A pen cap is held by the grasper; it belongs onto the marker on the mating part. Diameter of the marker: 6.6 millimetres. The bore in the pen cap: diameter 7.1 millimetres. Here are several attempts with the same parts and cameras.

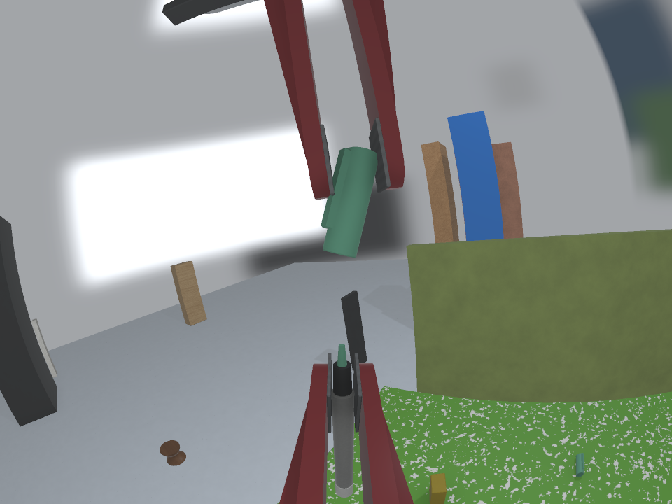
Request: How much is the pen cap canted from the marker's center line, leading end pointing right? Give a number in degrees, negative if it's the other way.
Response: -15

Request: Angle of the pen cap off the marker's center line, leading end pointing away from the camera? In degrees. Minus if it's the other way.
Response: -6

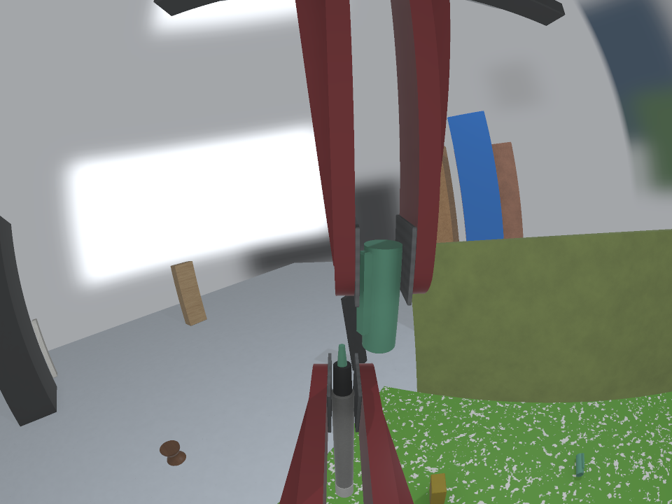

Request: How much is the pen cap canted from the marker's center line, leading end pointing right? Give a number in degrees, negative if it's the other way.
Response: -1

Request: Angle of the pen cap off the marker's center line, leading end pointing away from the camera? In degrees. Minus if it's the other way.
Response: 9

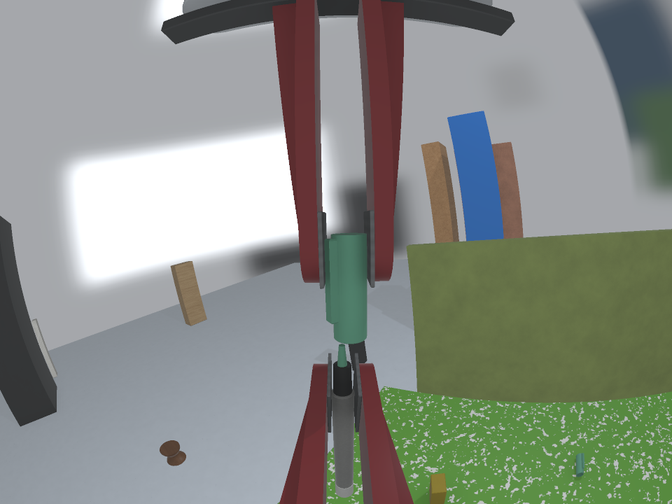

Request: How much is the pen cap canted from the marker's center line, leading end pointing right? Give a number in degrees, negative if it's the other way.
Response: 0

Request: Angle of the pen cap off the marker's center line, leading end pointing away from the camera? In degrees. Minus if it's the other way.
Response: 0

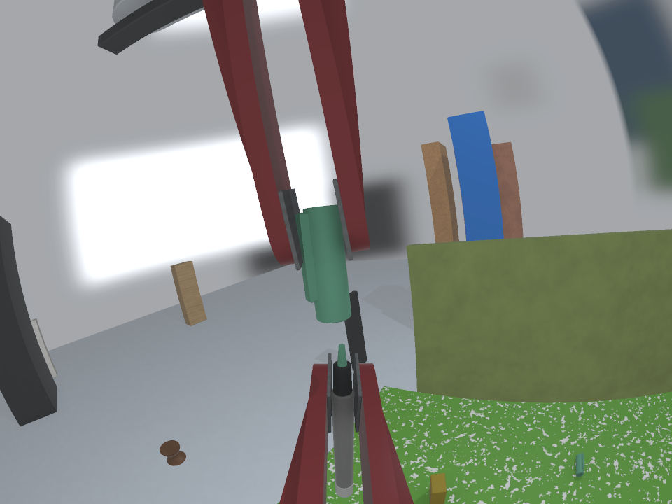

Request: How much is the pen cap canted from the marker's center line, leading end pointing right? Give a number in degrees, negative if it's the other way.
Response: 5

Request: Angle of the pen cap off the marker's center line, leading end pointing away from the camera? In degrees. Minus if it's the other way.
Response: 0

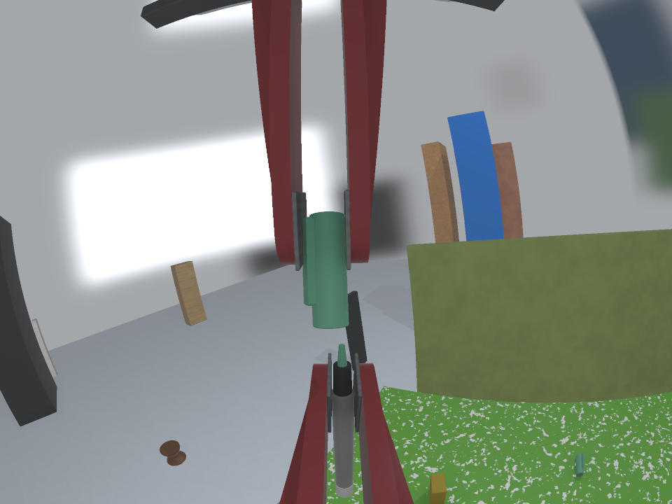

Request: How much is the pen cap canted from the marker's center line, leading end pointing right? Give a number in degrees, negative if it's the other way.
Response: 1

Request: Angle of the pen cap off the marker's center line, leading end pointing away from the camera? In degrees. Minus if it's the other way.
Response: -13

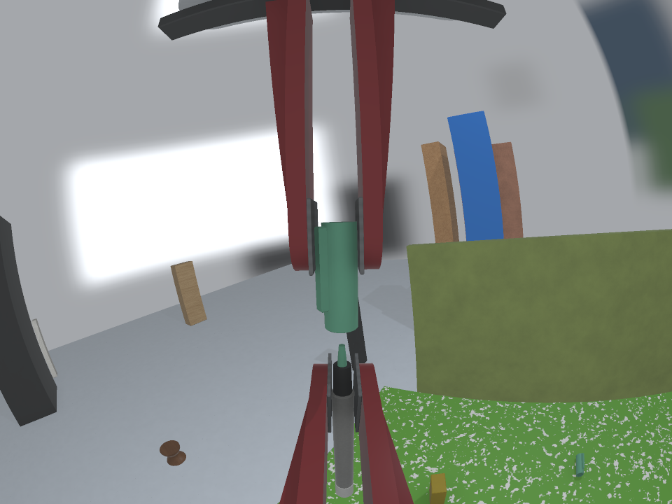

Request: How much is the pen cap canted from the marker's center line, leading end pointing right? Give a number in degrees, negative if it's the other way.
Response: 0

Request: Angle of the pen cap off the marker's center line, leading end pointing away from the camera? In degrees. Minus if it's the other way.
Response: 0
